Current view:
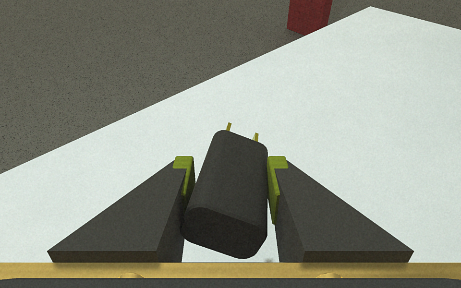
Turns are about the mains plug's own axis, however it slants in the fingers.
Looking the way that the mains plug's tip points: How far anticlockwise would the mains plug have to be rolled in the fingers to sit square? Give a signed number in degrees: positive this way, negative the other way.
19.8
